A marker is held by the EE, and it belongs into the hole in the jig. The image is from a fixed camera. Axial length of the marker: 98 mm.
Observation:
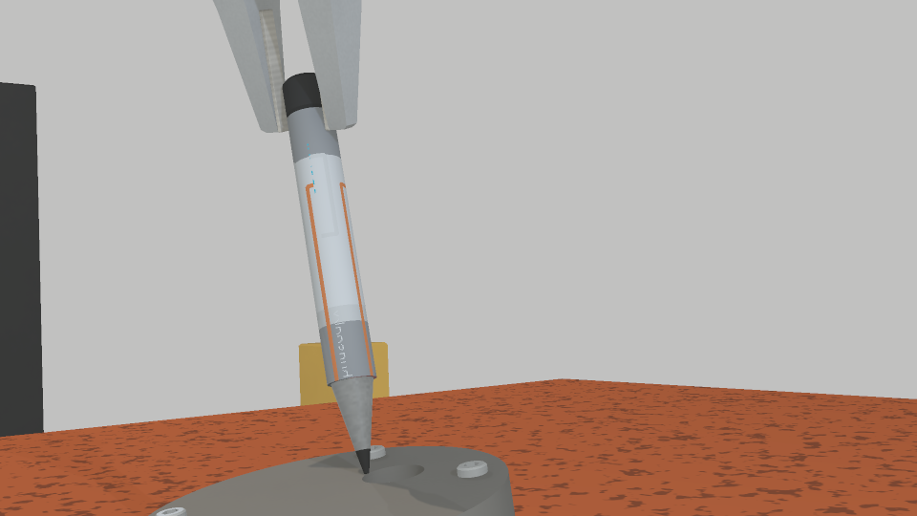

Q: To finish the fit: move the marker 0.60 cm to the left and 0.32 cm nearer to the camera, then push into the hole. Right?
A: No. That move goes the wrong way. Tilt the marker's back end 17° nearer to the camera, pivoting on its leading end. Shift the marker 0.60 cm to the right and 0.32 cm nearer to the camera. Then push it straight in.
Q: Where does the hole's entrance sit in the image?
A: [393, 473]
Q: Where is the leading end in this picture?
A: [366, 473]
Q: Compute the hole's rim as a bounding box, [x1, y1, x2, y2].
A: [362, 464, 424, 483]
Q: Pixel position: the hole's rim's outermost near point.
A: [394, 481]
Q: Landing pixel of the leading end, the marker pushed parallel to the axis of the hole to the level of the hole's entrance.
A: [366, 474]
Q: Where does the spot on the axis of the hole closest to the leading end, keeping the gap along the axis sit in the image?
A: [393, 472]
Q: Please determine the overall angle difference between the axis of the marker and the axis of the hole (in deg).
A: 17°
